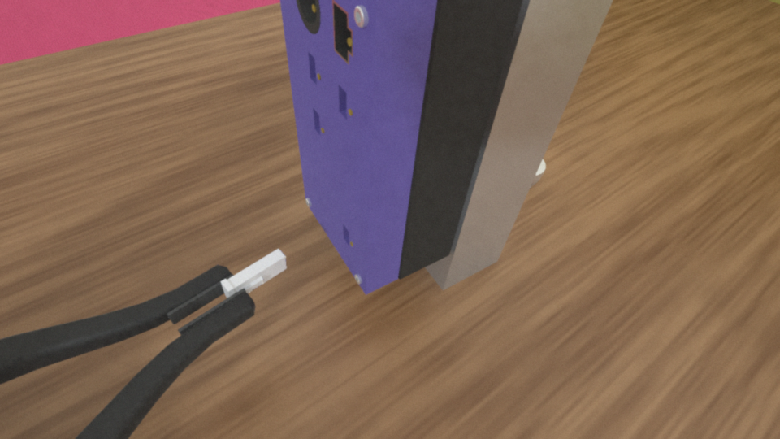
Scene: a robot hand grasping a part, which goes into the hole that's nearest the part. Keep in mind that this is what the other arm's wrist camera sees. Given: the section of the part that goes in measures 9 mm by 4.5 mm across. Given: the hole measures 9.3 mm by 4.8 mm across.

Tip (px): x=283, y=258
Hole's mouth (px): x=346, y=234
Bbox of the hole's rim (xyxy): [343, 223, 349, 246]
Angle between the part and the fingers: 0°
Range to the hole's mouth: 17.3 cm
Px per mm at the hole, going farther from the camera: 0.7
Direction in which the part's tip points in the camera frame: [0.72, -0.48, 0.50]
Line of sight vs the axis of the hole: 74°

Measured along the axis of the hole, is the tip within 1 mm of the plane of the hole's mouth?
No
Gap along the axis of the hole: 2.60 cm
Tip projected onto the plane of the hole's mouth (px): x=342, y=233

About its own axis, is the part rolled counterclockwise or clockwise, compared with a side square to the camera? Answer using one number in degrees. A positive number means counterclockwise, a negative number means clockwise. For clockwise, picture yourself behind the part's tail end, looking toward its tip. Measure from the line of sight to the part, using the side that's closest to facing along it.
29

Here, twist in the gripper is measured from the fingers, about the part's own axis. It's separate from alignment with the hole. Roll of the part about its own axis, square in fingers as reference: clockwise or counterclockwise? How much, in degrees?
0°

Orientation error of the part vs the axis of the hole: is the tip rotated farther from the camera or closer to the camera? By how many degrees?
8° farther

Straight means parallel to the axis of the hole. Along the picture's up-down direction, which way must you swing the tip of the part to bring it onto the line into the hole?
Downward

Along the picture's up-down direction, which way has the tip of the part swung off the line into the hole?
Upward

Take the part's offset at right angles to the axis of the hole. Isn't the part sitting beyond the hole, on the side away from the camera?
Yes

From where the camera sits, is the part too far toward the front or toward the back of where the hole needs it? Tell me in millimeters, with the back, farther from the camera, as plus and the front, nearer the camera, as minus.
+3.7 mm

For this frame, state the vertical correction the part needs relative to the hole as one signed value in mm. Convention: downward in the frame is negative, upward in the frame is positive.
-1.2 mm

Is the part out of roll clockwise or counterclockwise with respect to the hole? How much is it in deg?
5° clockwise
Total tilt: 12°
